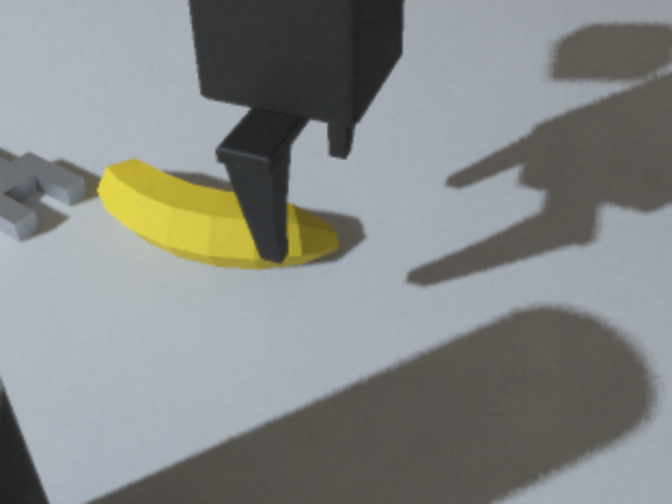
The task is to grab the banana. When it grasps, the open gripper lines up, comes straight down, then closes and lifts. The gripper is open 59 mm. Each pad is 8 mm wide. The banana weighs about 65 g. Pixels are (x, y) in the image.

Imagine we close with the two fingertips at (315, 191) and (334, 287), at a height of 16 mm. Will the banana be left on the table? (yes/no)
yes
